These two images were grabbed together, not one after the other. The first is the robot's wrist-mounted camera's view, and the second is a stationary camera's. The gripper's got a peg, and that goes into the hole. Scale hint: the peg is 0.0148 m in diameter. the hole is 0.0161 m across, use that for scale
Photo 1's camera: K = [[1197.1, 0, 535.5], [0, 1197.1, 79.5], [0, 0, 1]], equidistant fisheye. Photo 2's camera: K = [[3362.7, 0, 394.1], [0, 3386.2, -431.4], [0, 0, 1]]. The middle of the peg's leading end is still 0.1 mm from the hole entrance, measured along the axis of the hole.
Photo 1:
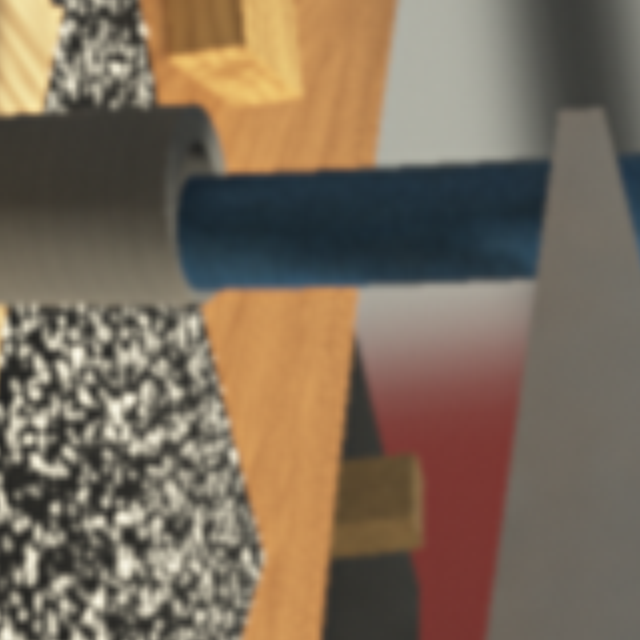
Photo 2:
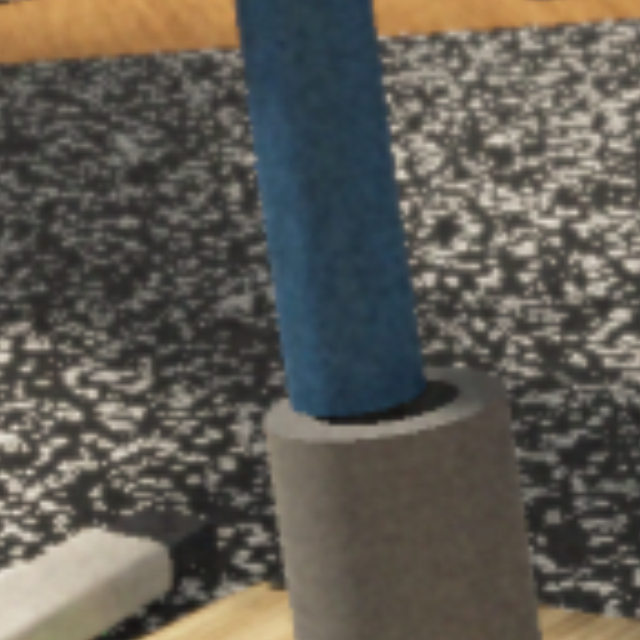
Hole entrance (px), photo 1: [200, 203]
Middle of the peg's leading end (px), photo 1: [195, 233]
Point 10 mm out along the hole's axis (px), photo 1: [274, 200]
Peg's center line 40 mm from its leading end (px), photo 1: [510, 220]
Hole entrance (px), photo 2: [385, 402]
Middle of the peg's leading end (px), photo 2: [358, 395]
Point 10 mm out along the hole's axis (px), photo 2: [371, 308]
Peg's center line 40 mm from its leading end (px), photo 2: [306, 24]
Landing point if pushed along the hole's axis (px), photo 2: [358, 396]
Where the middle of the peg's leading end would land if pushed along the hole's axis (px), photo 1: [194, 233]
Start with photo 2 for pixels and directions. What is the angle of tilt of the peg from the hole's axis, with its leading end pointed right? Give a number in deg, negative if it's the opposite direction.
0
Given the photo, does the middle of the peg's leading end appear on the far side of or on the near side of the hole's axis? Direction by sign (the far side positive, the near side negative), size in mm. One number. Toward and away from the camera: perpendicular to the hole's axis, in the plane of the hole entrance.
4
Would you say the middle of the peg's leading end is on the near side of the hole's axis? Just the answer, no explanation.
No
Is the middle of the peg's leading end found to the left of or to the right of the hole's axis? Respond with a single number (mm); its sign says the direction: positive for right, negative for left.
-3
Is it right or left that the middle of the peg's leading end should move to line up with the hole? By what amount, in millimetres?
Right, 3 mm
